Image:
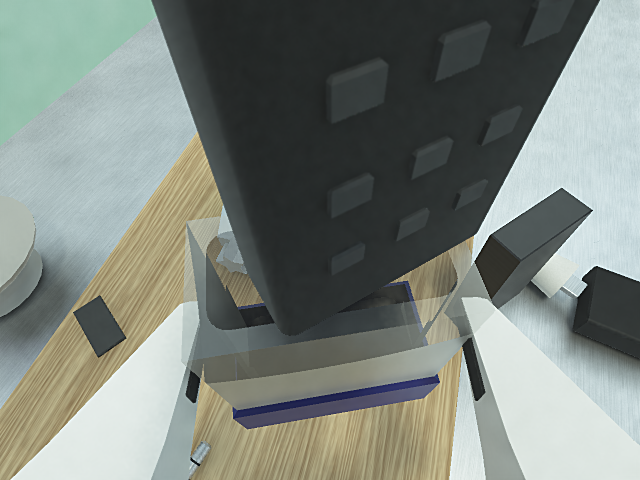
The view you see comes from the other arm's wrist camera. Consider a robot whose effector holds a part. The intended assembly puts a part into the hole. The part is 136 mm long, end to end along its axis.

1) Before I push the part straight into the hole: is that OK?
No. Tilt the part's rear end 2° toward the viewer, pivoting on its leading end. Roll it 21° clockwise, as seen from its rear end. Shift the part 6.5 mm to the left and 2.3 mm toward the viewer. Then slide it straight in.
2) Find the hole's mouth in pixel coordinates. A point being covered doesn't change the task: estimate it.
(328,262)
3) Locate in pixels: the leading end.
(365,248)
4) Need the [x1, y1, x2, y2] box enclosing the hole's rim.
[206, 203, 464, 333]
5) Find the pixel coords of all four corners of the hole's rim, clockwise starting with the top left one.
(206,234), (429,203), (464,293), (206,333)
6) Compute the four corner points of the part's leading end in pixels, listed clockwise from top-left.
(249,266), (424,180), (476,231), (288,336)
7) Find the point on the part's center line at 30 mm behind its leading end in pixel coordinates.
(383,108)
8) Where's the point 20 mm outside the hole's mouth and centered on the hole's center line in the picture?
(328,192)
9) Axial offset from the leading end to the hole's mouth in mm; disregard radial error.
2.1 mm
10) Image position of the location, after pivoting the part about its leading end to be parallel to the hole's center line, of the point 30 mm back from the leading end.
(385,114)
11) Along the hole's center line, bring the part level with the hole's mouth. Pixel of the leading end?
(364,254)
